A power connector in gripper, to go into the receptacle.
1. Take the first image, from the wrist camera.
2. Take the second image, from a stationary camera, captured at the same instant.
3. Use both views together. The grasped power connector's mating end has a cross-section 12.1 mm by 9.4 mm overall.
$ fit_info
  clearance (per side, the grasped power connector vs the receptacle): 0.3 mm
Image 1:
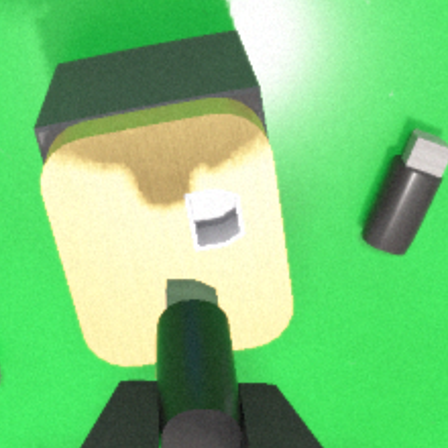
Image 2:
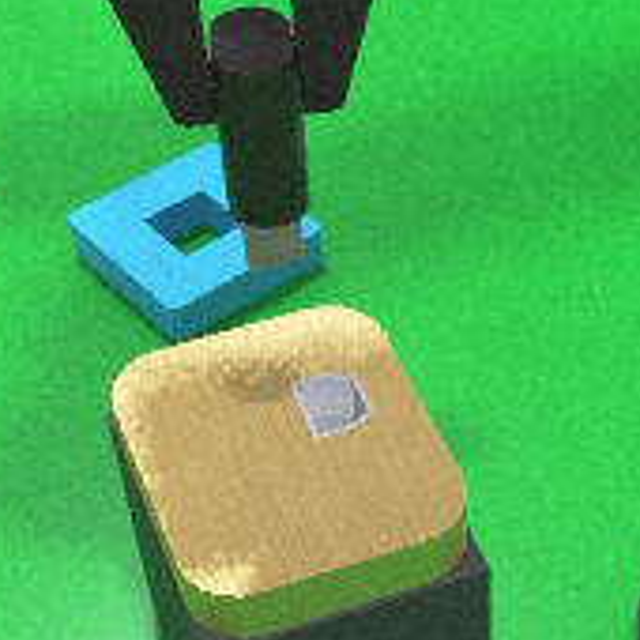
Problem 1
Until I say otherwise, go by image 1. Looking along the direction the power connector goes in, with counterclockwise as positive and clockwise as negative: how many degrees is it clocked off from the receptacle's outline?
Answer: -13°
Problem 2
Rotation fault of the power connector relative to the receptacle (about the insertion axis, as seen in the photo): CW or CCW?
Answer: CW
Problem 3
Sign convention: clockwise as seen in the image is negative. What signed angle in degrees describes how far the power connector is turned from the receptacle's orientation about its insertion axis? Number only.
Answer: -13
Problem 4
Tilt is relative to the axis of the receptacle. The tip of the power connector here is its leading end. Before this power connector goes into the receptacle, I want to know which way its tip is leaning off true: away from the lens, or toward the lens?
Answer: Toward the lens
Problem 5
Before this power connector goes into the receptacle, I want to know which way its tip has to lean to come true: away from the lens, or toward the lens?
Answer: Away from the lens
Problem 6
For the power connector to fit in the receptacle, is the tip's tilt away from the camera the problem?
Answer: No
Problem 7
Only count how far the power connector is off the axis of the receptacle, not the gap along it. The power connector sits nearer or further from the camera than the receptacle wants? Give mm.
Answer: Nearer, 1 mm.
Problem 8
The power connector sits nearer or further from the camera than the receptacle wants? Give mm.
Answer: Nearer, 1 mm.
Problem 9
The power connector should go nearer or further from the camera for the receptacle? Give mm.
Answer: Further, 1 mm.
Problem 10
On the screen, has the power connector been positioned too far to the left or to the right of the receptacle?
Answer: It has been positioned too far to the left.
